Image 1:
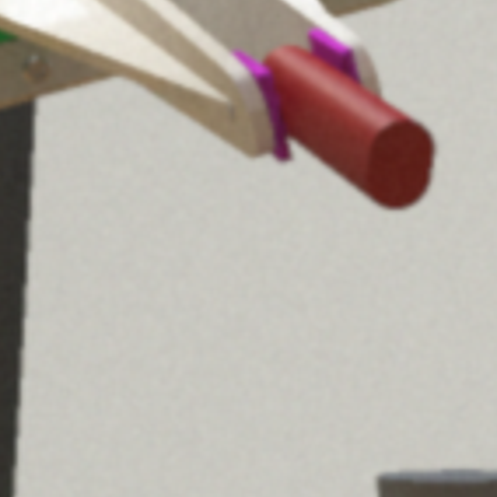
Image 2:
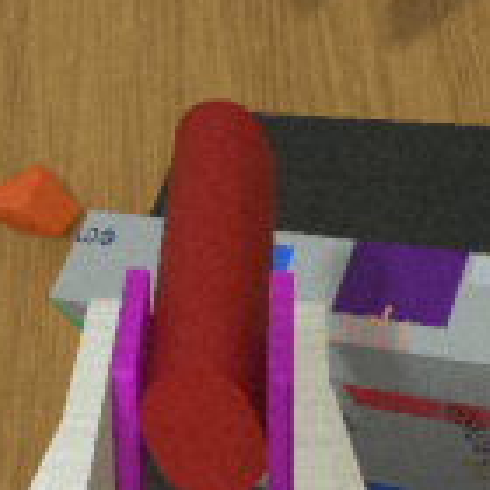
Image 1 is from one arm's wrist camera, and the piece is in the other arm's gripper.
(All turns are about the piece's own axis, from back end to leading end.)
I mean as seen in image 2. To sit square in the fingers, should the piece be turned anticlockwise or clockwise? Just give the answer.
Clockwise
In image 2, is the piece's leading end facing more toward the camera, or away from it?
Away
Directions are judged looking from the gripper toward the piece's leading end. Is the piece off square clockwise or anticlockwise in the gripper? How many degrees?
Anticlockwise, 20°
